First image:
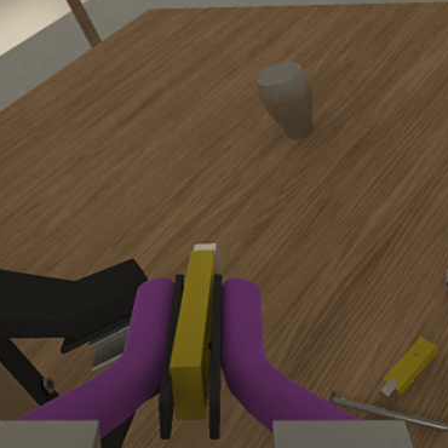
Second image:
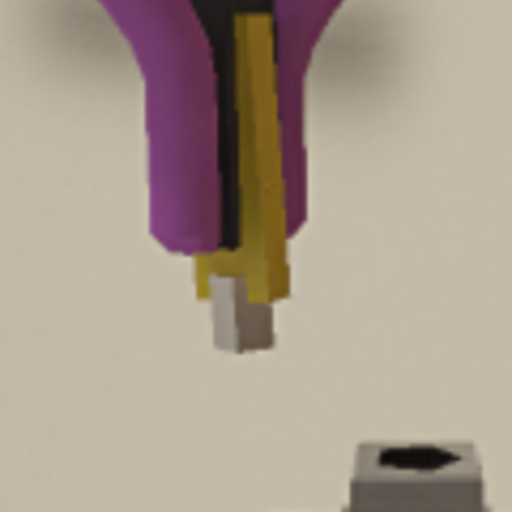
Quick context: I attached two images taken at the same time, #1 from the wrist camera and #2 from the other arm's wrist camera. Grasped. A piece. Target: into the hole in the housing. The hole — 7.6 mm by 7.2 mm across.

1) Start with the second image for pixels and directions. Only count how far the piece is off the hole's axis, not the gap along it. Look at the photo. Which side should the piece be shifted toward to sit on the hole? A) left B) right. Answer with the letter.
B
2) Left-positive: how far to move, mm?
-16.0 mm
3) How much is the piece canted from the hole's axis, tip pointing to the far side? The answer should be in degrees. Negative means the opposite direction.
1
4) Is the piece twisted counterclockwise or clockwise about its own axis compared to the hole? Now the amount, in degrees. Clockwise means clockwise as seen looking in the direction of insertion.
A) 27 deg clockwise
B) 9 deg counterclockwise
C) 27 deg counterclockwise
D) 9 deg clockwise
A
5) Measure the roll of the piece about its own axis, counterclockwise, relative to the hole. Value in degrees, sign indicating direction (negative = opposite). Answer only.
-27
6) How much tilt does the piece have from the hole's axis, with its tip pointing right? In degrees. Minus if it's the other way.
3
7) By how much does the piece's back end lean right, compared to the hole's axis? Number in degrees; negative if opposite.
-3
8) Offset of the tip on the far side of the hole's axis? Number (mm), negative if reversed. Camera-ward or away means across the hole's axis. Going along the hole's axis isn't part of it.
35.4
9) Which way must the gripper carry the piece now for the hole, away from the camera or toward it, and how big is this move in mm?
Toward the camera, 35.4 mm.
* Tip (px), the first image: (206, 256)
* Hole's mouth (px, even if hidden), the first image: (123, 376)
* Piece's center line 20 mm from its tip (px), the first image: (197, 321)
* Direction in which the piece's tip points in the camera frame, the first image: [0.04, -0.29, 0.96]
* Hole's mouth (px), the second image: (416, 457)
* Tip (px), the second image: (247, 346)
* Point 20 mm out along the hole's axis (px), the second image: (415, 220)
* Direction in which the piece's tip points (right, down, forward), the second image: [0.06, 0.98, 0.17]
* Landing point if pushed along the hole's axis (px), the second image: (248, 367)
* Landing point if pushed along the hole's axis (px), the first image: (207, 249)
